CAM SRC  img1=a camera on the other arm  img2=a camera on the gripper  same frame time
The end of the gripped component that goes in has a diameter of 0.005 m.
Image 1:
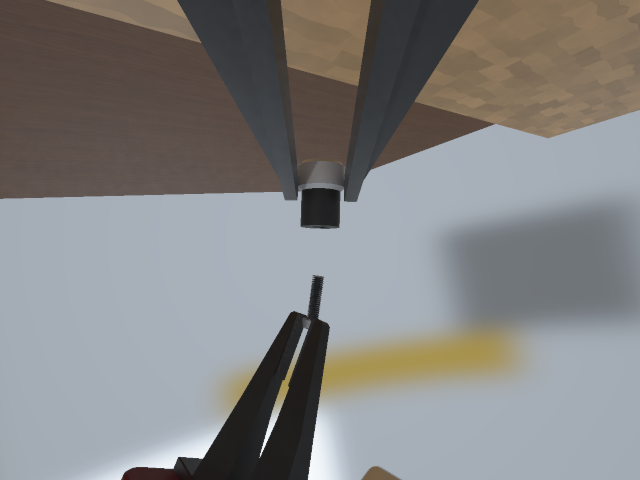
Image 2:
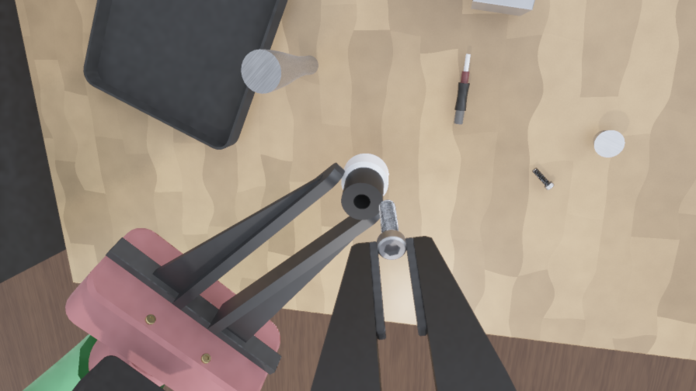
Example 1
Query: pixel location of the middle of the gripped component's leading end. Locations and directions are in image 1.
(318, 275)
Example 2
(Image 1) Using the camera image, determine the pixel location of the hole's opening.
(320, 227)
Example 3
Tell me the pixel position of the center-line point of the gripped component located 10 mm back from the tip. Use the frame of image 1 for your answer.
(315, 300)
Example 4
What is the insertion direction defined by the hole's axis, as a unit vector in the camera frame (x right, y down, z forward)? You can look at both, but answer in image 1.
[0.03, -1.00, 0.06]
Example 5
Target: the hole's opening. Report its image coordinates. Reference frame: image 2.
(361, 201)
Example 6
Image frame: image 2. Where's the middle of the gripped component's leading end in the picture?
(387, 206)
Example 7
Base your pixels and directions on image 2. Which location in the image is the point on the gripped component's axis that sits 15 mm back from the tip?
(390, 236)
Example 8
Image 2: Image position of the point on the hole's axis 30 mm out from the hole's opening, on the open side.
(354, 250)
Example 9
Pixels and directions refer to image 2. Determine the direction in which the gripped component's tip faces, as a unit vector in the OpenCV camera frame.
[0.01, -0.52, 0.85]
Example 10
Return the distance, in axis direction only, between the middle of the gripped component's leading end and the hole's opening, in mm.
19
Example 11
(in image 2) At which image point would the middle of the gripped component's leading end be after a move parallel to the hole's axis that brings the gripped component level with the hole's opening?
(388, 179)
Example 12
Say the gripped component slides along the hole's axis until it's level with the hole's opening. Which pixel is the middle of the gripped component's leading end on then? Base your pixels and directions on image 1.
(319, 229)
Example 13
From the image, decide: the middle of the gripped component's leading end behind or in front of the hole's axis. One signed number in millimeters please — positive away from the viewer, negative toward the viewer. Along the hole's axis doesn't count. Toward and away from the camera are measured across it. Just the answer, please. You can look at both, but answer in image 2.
-9
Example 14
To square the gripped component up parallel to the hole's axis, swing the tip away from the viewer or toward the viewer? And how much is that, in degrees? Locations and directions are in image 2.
4° away
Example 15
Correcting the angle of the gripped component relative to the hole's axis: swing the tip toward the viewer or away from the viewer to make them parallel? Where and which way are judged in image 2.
away
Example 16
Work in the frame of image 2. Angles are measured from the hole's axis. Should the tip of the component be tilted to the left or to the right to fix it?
The tip should be tilted to the right.
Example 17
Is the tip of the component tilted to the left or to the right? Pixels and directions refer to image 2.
The tip is tilted to the left.
